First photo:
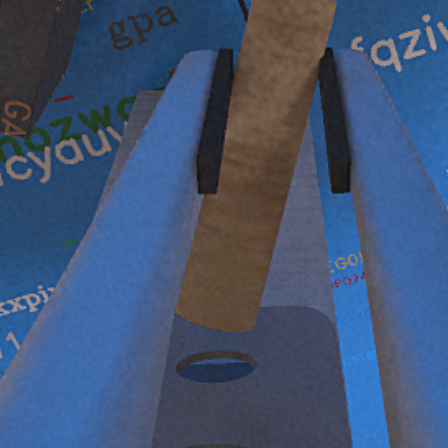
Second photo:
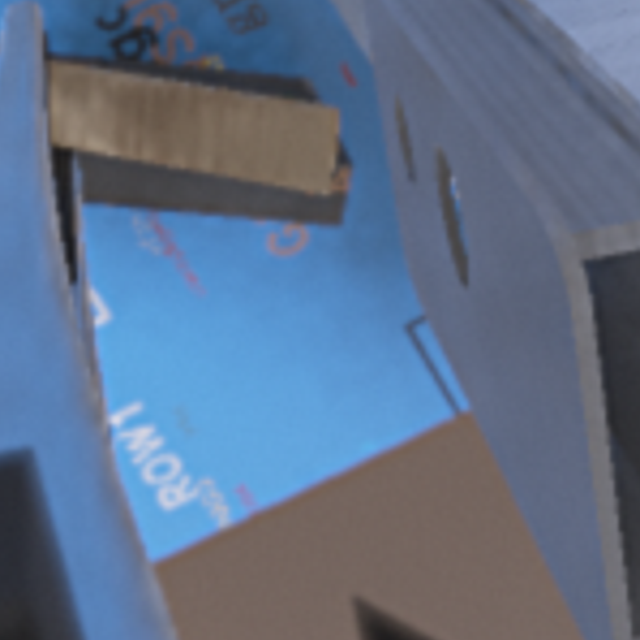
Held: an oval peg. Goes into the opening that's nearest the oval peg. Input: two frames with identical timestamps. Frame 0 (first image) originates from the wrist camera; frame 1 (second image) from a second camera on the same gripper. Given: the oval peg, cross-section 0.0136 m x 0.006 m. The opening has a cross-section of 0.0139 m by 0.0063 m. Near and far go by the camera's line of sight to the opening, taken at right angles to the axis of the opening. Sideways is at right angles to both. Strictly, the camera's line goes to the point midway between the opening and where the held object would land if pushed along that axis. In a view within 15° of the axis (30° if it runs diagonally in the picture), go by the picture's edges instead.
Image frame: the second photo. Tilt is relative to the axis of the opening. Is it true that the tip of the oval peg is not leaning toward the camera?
No

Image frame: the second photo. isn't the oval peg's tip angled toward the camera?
yes

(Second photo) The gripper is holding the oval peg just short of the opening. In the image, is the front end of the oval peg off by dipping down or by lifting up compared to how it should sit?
down

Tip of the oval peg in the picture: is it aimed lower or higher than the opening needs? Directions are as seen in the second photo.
lower

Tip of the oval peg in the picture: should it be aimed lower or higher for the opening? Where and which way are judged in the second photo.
higher
